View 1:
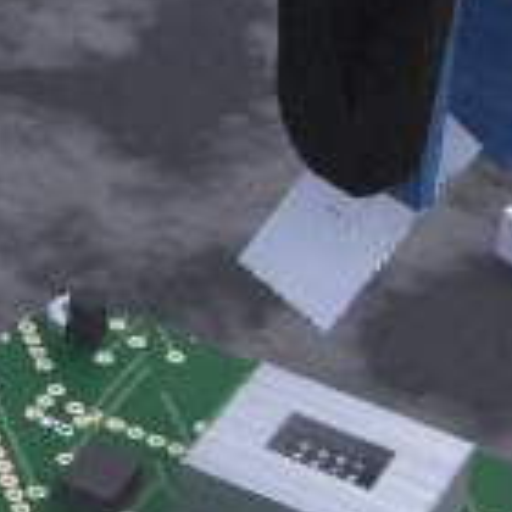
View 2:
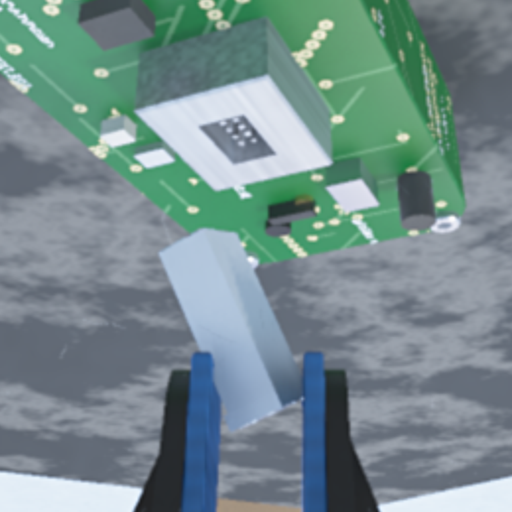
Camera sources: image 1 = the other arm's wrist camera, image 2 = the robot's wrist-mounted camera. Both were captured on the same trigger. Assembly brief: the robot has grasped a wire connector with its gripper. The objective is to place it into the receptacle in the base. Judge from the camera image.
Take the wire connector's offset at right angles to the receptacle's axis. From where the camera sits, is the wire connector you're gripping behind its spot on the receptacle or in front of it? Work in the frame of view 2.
In front

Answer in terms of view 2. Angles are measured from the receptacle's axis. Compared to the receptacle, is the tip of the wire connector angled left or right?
Left.

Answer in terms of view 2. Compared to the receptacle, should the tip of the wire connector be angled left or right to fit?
Right.

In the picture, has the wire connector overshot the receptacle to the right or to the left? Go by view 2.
It has overshot to the left.

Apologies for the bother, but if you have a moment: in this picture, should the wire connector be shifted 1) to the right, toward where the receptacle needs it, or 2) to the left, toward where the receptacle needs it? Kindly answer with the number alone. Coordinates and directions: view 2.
1

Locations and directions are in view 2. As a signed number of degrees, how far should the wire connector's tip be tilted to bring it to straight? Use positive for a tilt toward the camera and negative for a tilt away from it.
-12°

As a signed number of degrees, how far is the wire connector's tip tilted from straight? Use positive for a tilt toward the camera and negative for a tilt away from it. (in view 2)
+12°

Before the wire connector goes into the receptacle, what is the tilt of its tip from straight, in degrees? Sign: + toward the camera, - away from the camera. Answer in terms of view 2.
+12°
